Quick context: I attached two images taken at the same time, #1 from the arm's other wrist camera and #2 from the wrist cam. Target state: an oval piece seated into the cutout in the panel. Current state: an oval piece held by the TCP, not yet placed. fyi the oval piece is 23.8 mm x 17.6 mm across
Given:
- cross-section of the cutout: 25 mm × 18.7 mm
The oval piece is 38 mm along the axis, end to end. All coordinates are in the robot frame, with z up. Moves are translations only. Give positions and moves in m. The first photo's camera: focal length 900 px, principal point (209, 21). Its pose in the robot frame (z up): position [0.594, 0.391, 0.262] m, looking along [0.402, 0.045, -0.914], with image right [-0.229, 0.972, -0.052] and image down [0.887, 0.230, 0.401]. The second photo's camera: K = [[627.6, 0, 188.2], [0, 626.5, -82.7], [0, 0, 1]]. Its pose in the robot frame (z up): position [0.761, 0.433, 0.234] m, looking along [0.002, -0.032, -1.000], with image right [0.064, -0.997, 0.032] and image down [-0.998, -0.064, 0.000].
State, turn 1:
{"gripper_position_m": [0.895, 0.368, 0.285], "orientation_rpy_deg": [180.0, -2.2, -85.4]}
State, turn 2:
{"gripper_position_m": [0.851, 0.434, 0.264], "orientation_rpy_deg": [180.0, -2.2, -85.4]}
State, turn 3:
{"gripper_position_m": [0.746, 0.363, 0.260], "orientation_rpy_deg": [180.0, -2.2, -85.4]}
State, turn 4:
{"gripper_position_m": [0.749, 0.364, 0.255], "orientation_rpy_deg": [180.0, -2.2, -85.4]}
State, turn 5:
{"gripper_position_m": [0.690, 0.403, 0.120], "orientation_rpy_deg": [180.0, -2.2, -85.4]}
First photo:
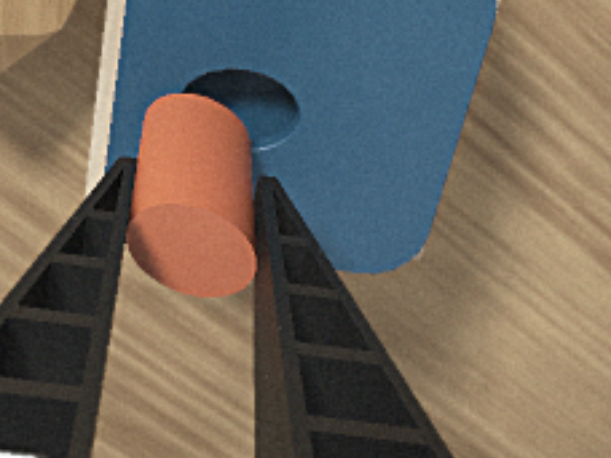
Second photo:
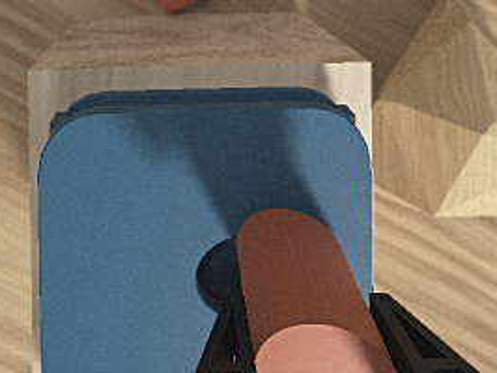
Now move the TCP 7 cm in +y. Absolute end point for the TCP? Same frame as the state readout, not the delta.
[0.690, 0.473, 0.120]
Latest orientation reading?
[180.0, -2.2, -85.4]
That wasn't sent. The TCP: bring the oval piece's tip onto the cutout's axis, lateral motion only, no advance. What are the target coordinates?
[0.683, 0.410, 0.120]
